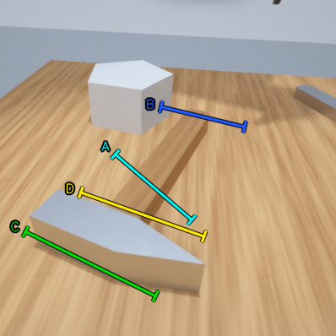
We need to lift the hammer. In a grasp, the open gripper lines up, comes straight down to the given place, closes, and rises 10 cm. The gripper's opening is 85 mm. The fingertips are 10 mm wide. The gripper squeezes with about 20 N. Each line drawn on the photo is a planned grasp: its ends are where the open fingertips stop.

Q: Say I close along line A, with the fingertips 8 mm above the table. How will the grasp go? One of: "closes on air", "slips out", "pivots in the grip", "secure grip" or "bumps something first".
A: pivots in the grip
